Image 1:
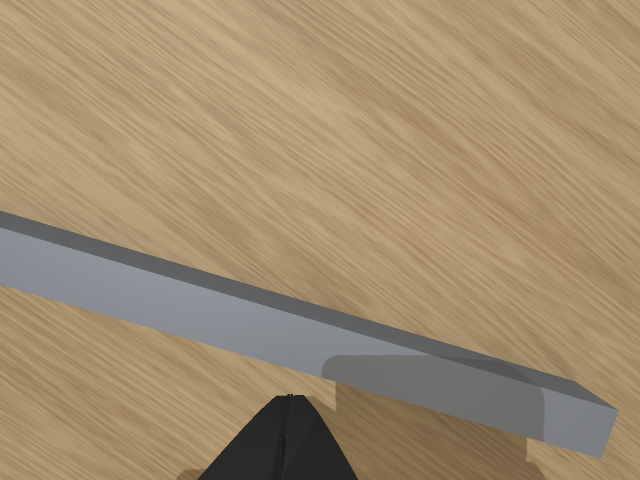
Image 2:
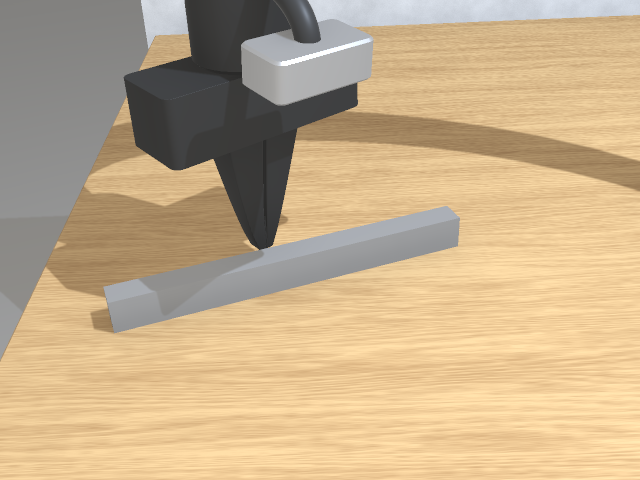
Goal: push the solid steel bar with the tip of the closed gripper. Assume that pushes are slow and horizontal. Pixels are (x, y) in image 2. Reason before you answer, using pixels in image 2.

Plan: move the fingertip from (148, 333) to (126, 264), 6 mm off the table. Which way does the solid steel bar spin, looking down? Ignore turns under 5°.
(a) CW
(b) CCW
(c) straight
Center of mass: (291, 265)
Looking along the push, its line passes 102 mm left of the center of mass.
Pushing on the left turns it clockwise.
Answer: a
